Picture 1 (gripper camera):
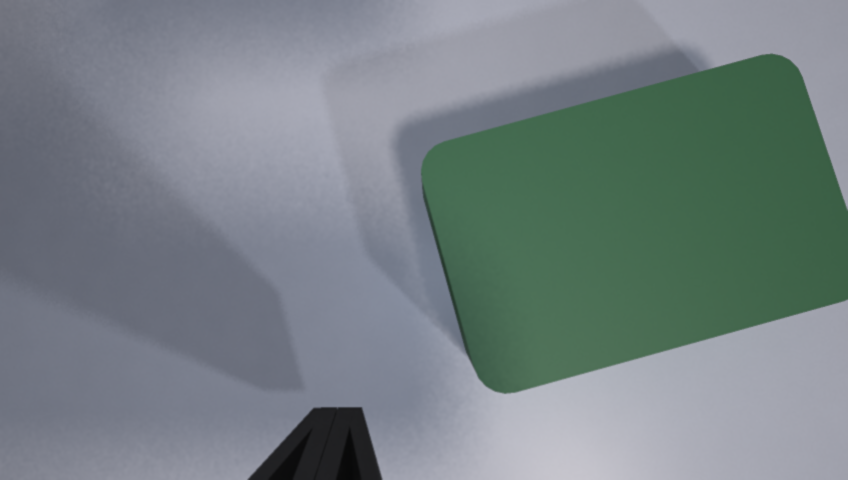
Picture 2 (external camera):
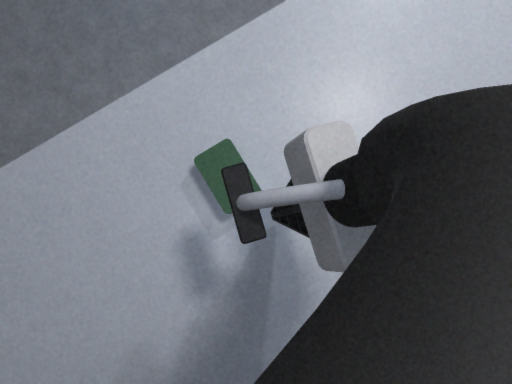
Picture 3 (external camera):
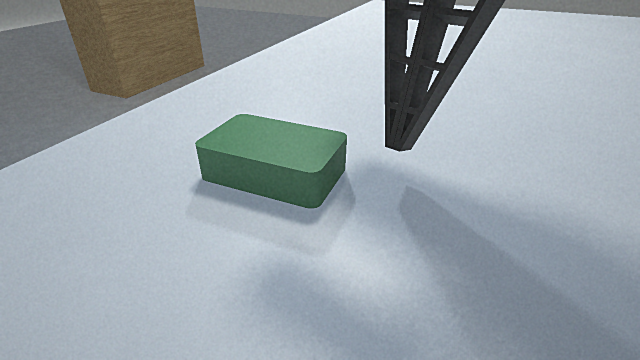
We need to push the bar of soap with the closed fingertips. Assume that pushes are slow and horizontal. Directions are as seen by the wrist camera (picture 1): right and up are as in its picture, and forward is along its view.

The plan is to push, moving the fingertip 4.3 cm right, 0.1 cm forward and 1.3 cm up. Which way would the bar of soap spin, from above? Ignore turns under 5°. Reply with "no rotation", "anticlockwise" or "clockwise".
anticlockwise
